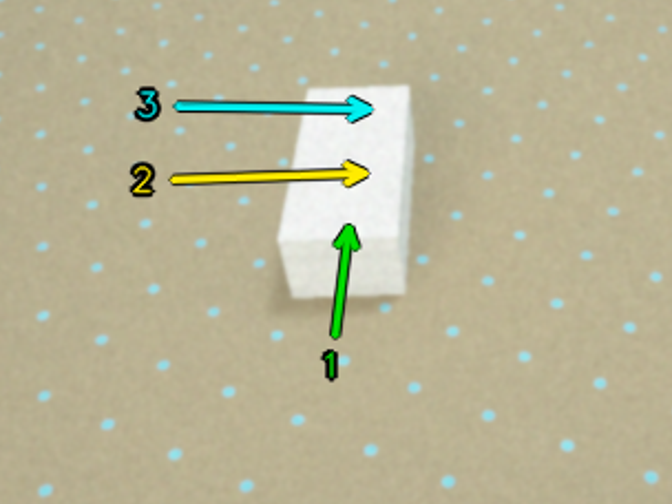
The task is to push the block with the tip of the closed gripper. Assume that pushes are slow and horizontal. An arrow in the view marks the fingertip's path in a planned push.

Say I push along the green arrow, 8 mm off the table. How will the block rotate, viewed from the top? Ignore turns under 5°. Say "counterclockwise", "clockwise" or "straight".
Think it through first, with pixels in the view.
The push goes from (335, 335) to (348, 228).
In the view, it goes mostly up.
The center of mass is at (354, 185).
The push's line passes through the center of mass.
Pushing up, through the center of mass, slides it with almost no turn.
Answer: straight
